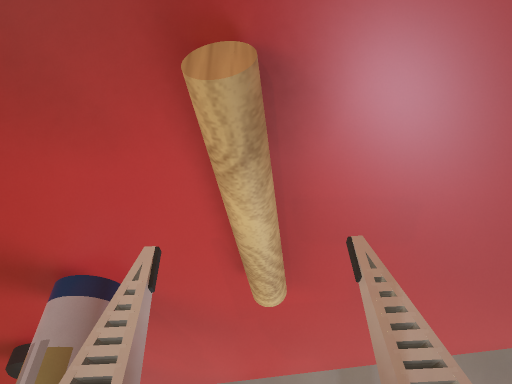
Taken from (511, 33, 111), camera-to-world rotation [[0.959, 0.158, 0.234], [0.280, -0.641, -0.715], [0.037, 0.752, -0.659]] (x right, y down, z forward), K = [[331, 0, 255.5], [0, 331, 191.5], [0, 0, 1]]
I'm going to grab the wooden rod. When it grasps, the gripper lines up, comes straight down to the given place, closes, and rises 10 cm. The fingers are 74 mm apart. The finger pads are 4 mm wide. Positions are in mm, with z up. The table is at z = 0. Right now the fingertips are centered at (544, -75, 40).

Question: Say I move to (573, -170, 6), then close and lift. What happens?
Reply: It's held firmly, and lifts cleanly.
